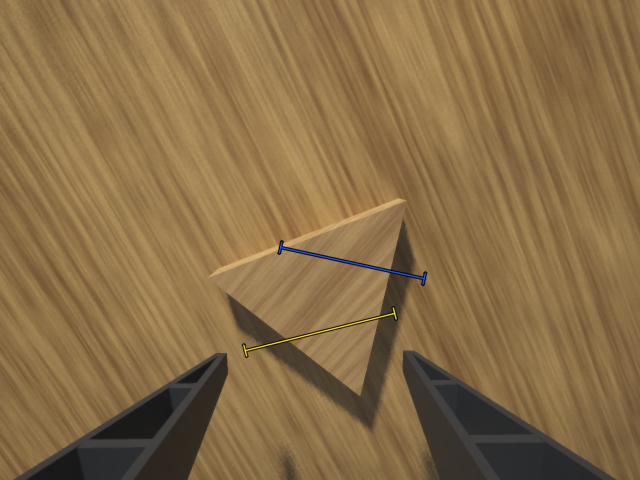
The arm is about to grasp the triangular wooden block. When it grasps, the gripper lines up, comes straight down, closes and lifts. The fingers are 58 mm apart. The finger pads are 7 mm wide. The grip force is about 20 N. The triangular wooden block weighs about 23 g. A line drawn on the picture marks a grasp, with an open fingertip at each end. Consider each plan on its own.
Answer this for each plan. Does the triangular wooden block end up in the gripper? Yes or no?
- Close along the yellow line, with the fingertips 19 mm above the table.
No
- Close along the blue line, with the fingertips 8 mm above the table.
No
